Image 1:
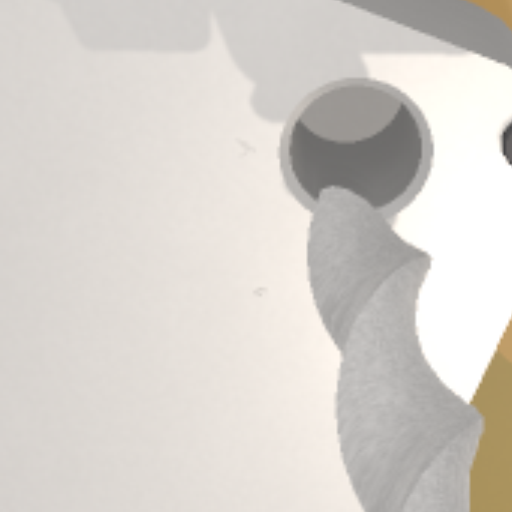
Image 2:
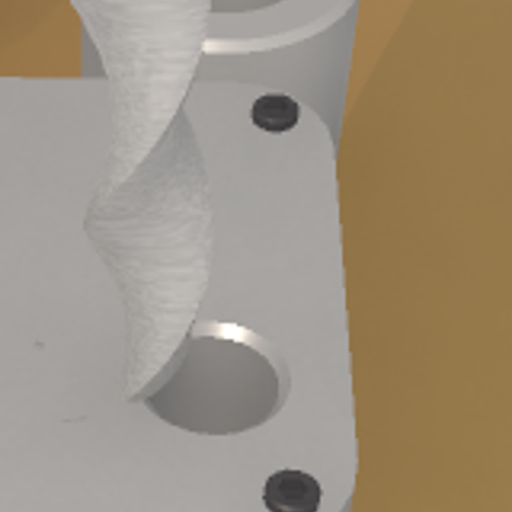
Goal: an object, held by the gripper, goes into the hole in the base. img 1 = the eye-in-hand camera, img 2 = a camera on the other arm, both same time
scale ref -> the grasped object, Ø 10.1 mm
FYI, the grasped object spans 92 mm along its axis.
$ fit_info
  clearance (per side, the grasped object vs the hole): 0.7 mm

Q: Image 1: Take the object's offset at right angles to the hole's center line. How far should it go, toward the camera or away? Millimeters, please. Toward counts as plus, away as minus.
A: +5 mm
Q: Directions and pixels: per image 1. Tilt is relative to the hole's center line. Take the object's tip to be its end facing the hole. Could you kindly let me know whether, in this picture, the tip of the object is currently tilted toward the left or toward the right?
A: The tip is tilted toward the left.
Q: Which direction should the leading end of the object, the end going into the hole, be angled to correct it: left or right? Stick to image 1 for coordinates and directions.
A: right
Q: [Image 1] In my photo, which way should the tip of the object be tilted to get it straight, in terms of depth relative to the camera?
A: Away from the camera
